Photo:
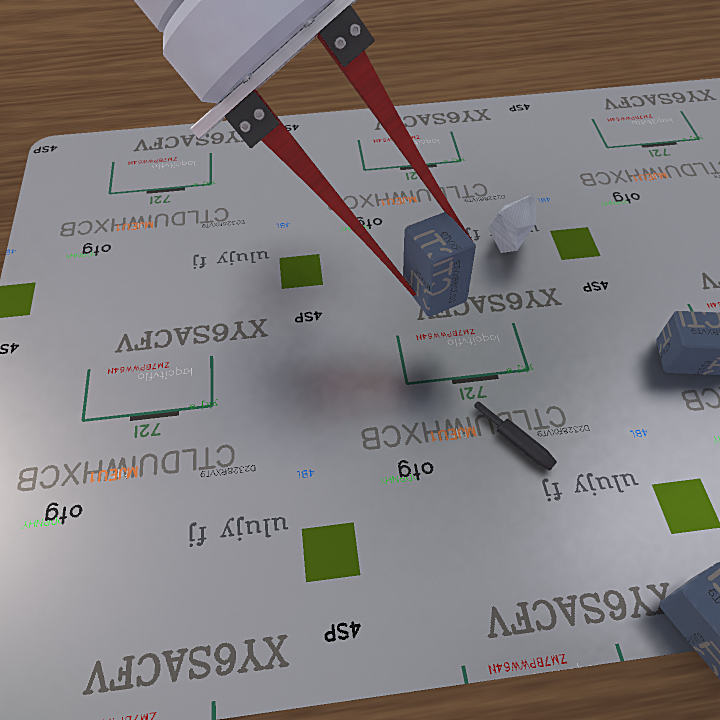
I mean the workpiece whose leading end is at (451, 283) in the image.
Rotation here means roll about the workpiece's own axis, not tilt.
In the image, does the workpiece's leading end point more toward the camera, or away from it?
Toward

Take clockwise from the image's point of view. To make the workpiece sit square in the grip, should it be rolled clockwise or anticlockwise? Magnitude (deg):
28 degrees anticlockwise

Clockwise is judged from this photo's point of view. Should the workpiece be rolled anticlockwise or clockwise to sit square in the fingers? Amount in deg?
28 degrees anticlockwise

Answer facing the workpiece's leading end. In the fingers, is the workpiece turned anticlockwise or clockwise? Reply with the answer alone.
Clockwise
